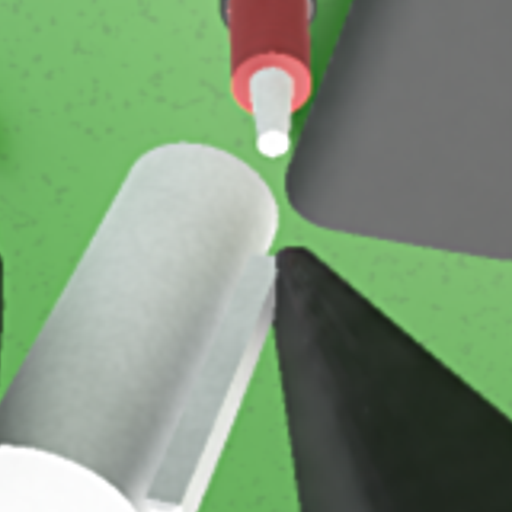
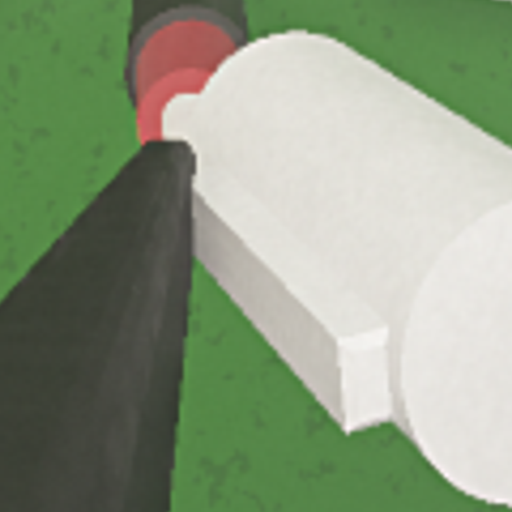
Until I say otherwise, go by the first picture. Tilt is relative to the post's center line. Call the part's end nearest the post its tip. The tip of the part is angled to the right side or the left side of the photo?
It is angled to the right side.

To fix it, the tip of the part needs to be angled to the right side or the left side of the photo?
It needs to be angled to the left side.

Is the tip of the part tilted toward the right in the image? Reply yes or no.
yes

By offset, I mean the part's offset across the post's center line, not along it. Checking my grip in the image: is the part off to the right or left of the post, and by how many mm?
Left, 6 mm

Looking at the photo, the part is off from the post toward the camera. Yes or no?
No

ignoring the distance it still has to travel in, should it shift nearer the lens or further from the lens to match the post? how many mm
nearer the lens, 2 mm
